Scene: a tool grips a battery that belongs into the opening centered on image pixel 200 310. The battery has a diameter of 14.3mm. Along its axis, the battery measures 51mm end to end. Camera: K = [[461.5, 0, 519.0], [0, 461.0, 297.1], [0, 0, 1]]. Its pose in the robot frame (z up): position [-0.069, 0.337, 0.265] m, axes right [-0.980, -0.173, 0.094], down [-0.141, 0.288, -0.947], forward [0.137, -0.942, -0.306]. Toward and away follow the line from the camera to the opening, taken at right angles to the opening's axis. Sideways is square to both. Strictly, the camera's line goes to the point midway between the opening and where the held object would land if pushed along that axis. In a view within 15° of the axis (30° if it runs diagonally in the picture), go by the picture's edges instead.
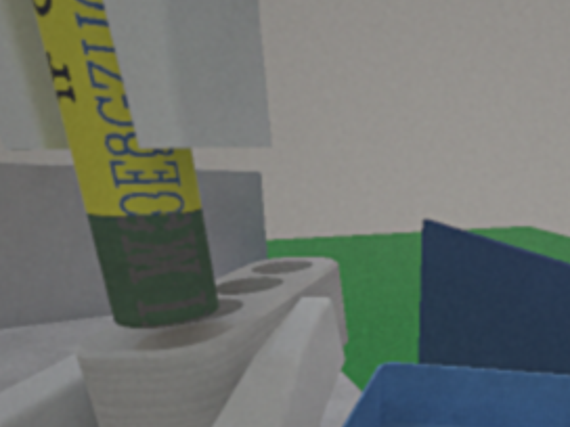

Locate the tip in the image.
(169, 314)

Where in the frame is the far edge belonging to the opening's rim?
(197, 300)

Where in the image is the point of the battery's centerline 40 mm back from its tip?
(113, 49)

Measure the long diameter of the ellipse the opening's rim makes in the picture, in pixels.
91 px

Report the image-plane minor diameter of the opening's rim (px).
21 px

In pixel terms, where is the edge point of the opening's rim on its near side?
(203, 320)

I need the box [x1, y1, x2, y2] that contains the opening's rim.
[153, 298, 243, 323]

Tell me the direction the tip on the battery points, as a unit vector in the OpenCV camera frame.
[-0.04, 0.95, 0.32]

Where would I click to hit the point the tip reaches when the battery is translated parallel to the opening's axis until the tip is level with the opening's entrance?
(175, 335)

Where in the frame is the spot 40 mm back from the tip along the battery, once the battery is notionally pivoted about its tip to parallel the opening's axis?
(102, 49)

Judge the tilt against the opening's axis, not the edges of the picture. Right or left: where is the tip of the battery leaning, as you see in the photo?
left

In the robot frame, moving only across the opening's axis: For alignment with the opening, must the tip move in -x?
No

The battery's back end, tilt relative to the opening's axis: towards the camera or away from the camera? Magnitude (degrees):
Towards, 2 deg

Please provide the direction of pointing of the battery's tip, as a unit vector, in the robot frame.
[-0.05, -0.02, -1.00]

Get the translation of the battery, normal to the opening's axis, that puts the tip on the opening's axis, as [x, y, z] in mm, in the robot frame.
[6.3, -12.0, -0.4]

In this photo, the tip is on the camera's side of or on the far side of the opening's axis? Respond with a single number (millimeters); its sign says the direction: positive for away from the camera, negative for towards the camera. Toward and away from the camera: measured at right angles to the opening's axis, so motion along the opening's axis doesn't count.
-12.8

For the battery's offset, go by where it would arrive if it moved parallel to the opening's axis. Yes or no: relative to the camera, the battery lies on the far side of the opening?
No

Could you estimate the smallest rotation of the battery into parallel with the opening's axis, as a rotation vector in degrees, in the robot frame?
[0, 2, 0]

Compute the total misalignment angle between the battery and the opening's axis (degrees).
2 deg
